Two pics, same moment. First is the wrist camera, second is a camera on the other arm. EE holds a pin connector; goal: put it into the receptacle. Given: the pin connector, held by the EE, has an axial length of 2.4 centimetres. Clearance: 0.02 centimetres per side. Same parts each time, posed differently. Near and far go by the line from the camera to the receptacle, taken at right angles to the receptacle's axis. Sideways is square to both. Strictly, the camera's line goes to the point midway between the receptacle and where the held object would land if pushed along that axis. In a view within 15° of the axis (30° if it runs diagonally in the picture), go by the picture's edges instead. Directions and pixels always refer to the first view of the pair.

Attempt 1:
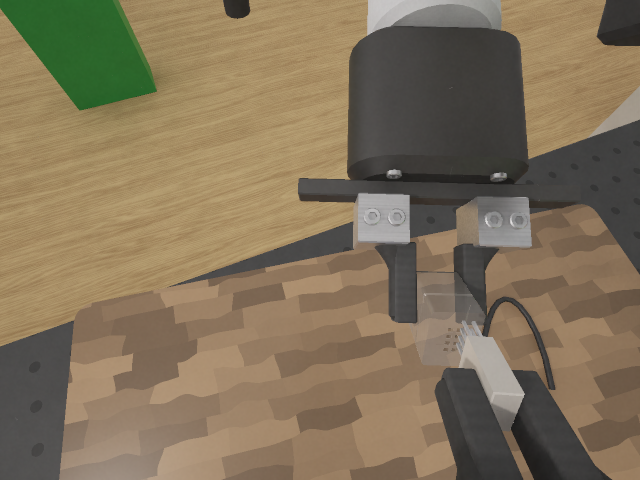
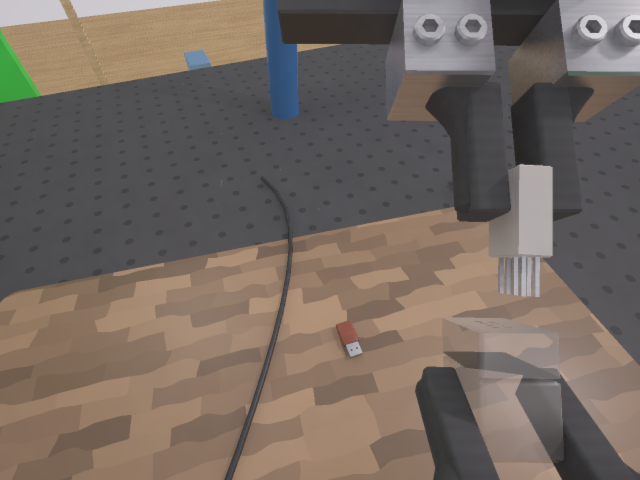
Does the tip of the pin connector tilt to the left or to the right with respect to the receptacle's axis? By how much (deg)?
Right, 2°
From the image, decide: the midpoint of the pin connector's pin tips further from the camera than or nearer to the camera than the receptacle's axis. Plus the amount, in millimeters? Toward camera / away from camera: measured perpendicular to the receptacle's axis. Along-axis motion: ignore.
Nearer, 8 mm
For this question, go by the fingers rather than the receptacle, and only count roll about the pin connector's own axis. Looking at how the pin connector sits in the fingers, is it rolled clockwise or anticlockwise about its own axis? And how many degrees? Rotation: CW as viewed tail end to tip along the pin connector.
0°
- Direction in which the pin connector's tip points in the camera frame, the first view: [0.07, -0.43, 0.90]

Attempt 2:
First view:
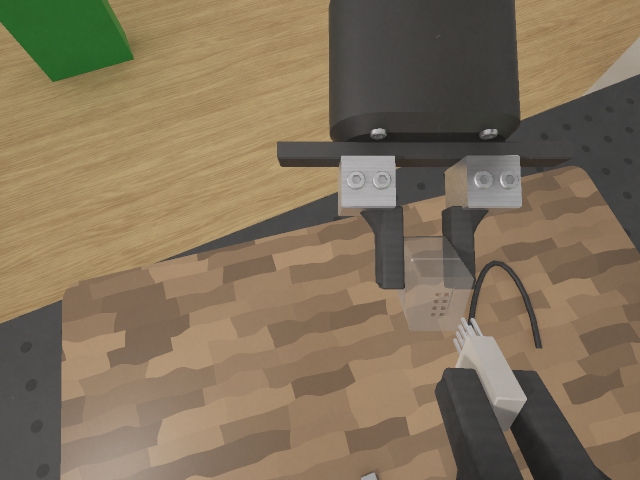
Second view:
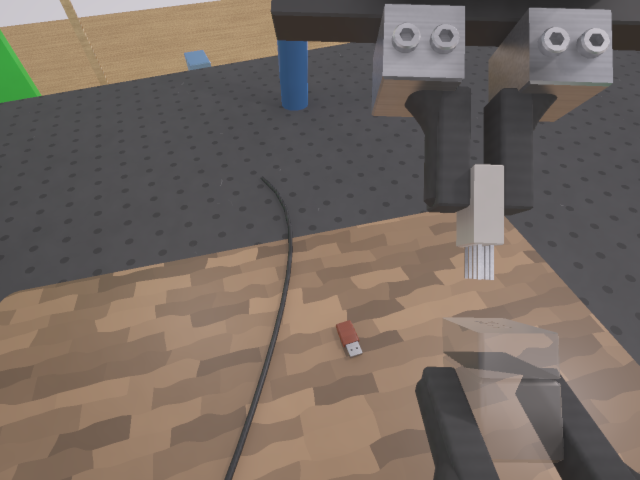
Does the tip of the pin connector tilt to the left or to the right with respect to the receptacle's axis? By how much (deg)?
Right, 2°
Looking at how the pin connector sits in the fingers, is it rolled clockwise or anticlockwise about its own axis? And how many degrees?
Clockwise, 3°
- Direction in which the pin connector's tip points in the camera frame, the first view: [0.03, -0.51, 0.86]

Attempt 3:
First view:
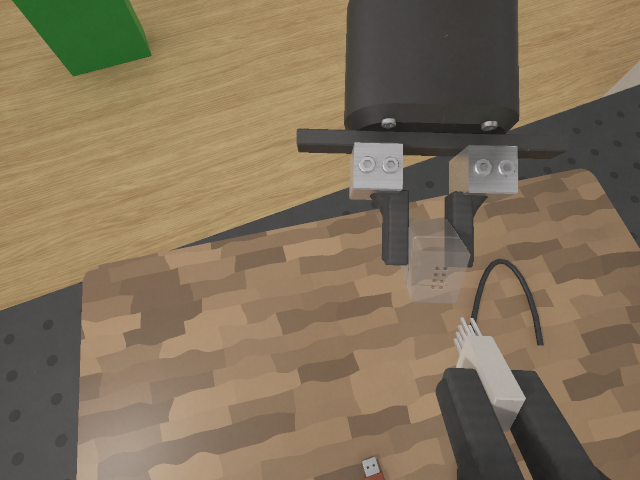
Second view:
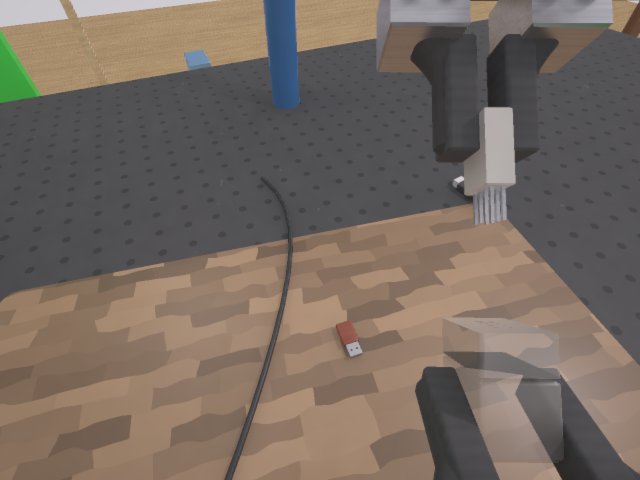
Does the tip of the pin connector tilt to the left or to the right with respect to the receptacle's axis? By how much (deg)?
0°
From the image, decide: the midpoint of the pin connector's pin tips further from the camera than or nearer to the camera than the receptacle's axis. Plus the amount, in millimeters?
0 mm
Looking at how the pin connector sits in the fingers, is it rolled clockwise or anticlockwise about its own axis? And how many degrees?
0°
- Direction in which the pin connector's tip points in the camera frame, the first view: [0.03, -0.51, 0.86]
